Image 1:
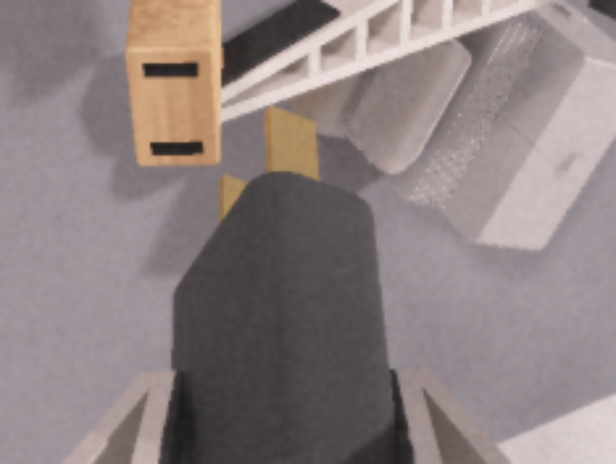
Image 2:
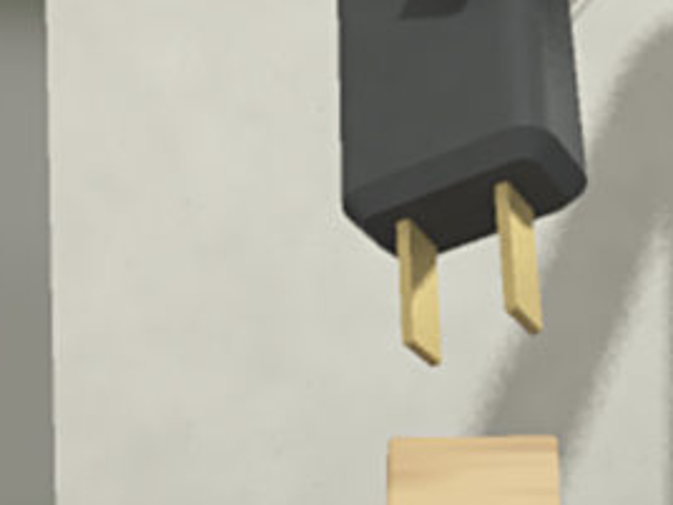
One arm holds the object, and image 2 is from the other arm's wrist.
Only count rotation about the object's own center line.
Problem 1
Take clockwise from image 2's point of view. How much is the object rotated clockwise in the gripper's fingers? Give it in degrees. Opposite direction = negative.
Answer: -28
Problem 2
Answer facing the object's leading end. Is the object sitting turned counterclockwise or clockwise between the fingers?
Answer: Counterclockwise
